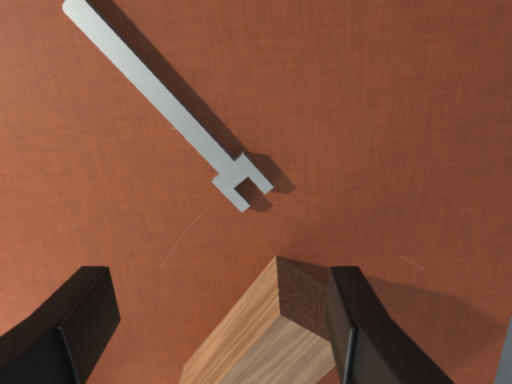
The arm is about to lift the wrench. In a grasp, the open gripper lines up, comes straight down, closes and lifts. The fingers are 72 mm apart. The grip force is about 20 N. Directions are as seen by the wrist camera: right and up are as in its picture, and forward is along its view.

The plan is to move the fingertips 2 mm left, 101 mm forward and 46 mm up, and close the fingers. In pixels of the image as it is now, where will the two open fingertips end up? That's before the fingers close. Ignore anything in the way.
[181, 175] and [288, 174]

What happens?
It's held firmly, and lifts cleanly.
